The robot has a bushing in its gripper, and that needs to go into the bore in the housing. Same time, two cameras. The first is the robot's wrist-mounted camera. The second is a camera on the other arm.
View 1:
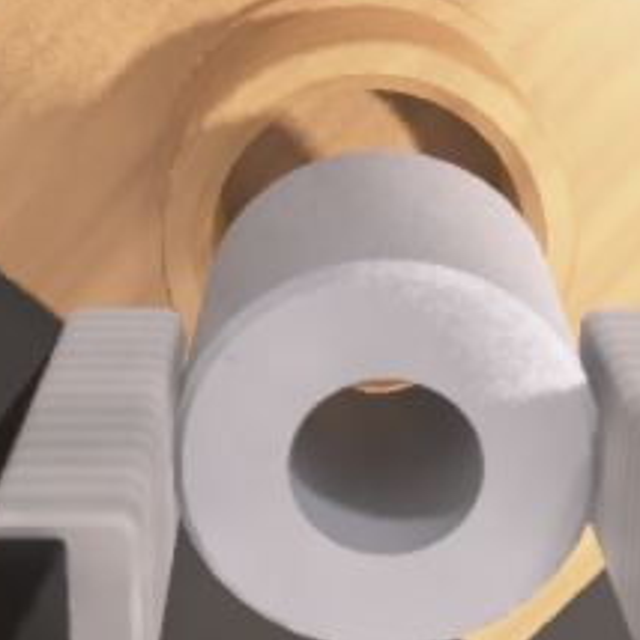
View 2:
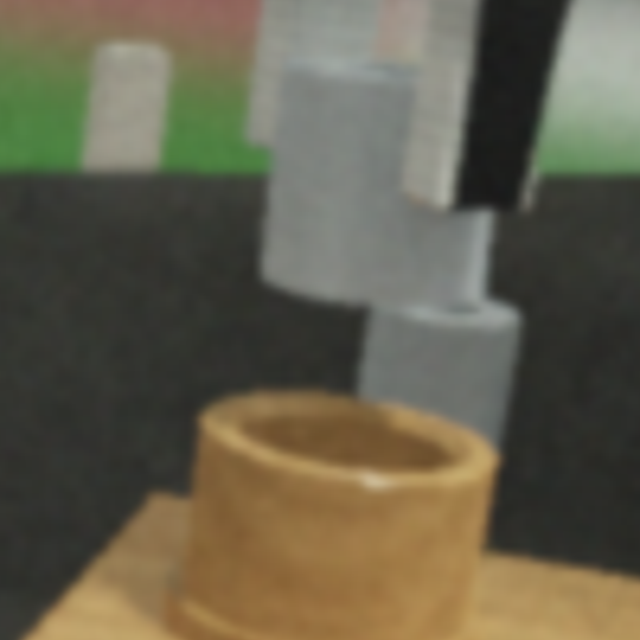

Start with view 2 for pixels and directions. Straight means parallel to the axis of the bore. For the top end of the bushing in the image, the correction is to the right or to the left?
right

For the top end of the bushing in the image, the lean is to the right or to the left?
left

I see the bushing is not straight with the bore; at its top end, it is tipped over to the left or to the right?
It is tipped to the left.
